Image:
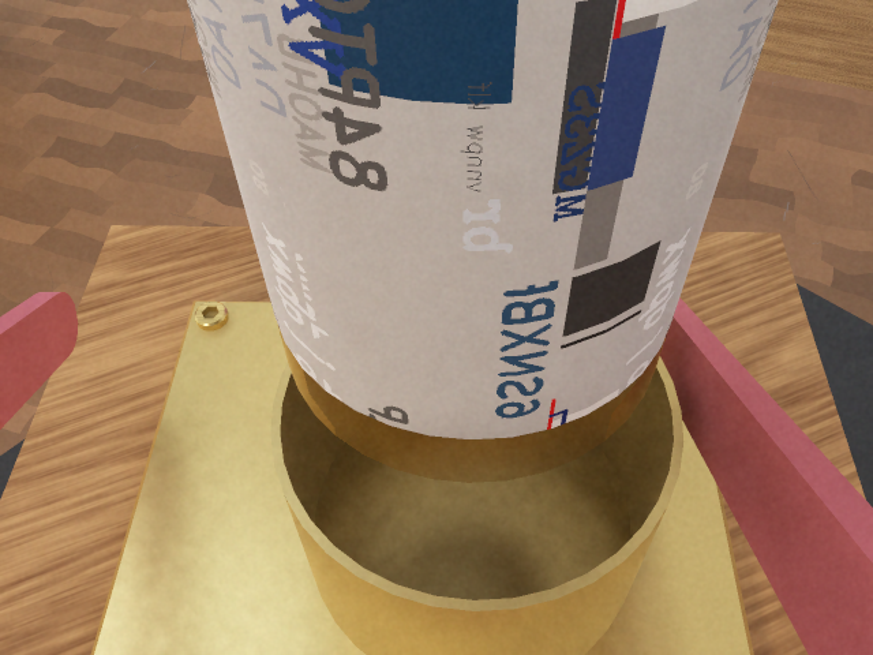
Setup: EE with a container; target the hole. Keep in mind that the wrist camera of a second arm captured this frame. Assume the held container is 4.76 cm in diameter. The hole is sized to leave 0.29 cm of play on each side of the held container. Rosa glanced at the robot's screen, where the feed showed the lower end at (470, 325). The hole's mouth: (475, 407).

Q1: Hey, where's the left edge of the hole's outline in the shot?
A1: (283, 400)
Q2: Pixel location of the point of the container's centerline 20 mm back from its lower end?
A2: (473, 212)
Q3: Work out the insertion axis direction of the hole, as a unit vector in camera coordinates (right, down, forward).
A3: [0.02, 0.62, 0.78]
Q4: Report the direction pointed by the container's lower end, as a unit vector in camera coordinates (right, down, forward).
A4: [0.02, 0.62, 0.78]
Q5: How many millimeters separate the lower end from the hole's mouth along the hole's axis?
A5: 11.5 mm
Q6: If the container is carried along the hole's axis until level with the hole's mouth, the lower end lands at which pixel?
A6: (469, 375)
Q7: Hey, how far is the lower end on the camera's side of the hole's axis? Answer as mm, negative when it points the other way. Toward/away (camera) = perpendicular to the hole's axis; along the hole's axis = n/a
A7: -5.2
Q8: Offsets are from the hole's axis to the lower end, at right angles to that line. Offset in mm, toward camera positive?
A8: -5.2 mm
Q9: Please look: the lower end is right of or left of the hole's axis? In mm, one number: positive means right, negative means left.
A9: -0.9
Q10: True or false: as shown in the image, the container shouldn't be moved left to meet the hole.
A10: True
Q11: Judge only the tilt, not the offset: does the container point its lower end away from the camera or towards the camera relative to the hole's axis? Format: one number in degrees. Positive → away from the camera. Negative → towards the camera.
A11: 0.0
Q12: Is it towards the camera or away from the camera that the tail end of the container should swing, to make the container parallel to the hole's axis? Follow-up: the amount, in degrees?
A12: 0.0°
